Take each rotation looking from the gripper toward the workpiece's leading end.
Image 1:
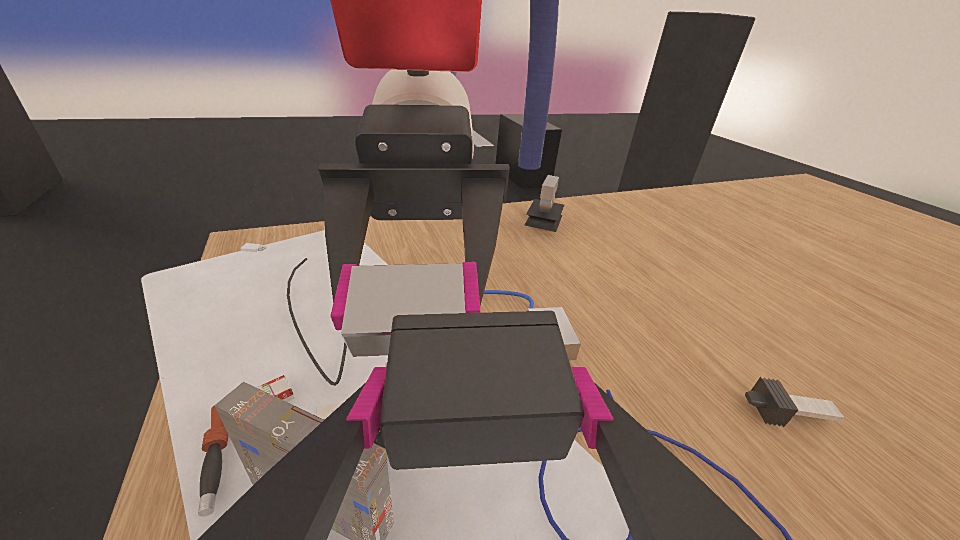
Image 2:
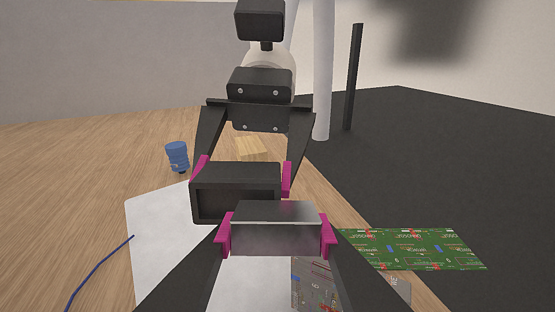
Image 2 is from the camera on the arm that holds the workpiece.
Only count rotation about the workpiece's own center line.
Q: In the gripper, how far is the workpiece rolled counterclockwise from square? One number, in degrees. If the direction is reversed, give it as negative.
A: 0
